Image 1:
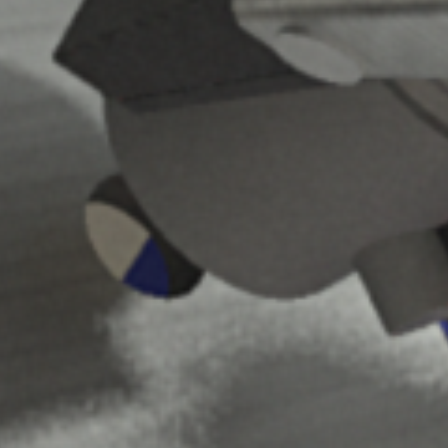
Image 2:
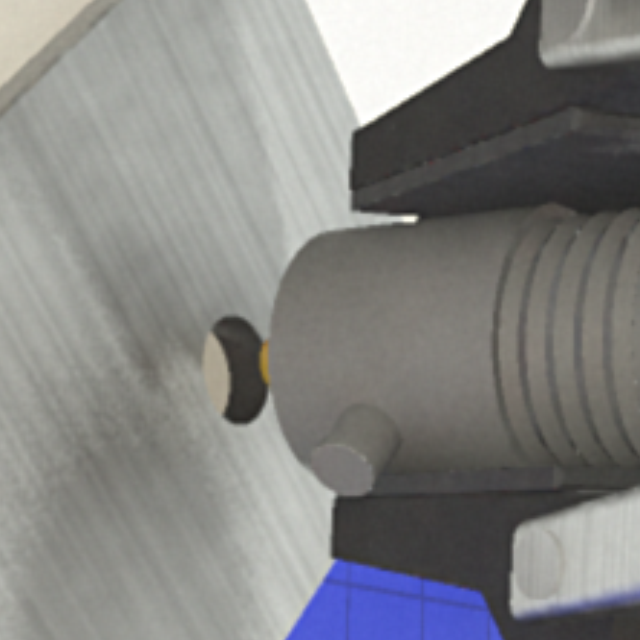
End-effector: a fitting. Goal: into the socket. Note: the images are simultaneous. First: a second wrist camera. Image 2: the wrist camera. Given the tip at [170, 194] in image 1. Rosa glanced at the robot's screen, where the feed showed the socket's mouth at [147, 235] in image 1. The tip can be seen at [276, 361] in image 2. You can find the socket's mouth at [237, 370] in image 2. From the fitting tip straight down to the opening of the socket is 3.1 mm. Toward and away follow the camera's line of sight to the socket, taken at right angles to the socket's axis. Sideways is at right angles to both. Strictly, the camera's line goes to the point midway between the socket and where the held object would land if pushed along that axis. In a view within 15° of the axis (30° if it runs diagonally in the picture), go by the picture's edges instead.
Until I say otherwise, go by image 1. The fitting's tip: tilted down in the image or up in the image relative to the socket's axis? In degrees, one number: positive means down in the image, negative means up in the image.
-3

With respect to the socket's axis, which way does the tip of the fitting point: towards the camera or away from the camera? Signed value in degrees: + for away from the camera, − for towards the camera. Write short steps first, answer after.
Tip at [170, 194]
10 mm back along its center line: [271, 126]
If it were straight, that would be at [260, 124]
The difference has a component of 6.8 px away from the camera
At about 9.89 px/mm, that's 6.8 / 9.89 = 0.7 mm
Its rear end leans asin(0.7 / 10) = 4° that way, so its tip points towards the camera
=> -4

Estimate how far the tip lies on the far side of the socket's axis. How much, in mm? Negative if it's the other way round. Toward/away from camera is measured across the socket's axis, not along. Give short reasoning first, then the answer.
Image 1: tip at [170, 194], socket at [147, 235]
Image 2: tip at [276, 361], socket at [237, 370]
Let g be the gap along the axis, d the offset away from image 1's camera, and s the offset downward in image 1
s ≈ -1.3 mm
In image 1 it looks 3.0 mm out along the axis: 0.73 g + 0.68 d = 3.0
In image 2 it looks -0.3 mm across the axis (down is positive): 0.65 d + 0.76 s = -0.3
Solving: g = 3.1 mm, d = 1.1 mm
=> 1.1
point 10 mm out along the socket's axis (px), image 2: [333, 355]
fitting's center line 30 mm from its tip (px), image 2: [614, 341]
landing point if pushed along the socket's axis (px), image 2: [248, 365]
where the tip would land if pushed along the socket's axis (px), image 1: [144, 214]
